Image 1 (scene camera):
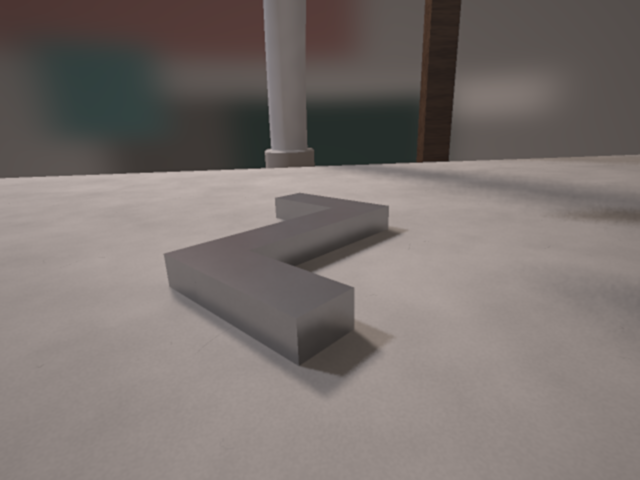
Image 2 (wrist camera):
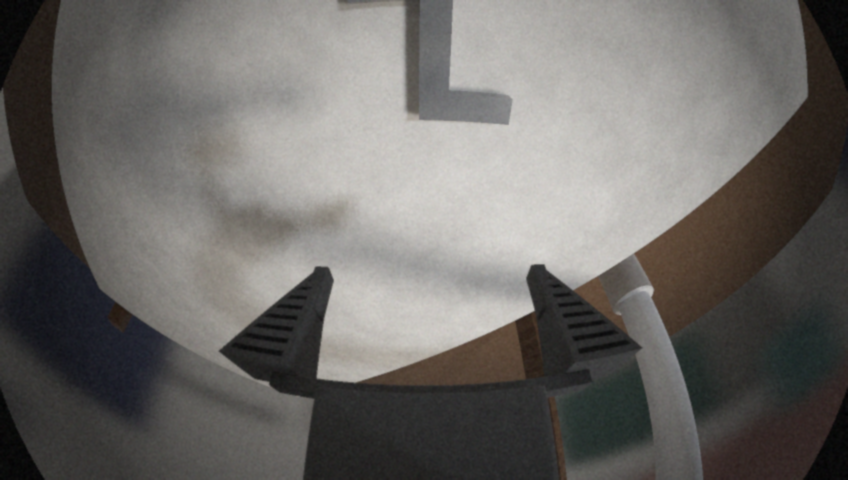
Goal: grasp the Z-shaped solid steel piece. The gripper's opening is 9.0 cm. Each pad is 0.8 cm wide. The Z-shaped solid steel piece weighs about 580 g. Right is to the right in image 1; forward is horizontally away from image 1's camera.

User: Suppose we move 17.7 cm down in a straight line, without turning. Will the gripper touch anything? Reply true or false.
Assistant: true
